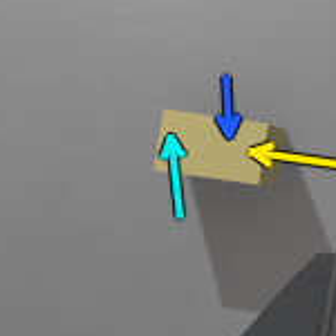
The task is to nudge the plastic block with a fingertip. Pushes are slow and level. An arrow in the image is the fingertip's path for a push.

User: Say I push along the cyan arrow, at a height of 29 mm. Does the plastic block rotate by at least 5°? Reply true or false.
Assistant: true
